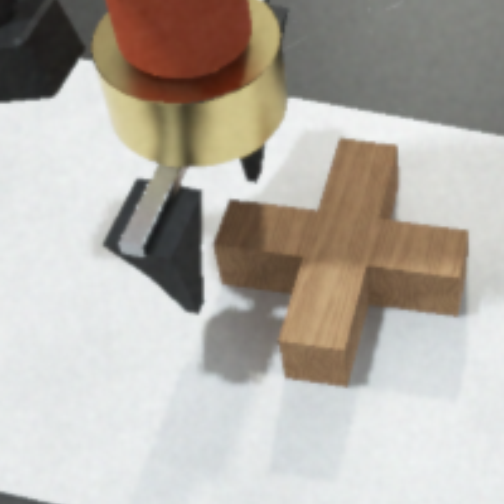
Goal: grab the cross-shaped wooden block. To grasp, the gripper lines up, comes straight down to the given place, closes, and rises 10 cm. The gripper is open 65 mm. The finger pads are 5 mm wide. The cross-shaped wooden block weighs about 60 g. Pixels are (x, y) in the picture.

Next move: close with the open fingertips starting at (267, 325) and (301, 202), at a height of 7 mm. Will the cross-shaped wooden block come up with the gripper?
Yes
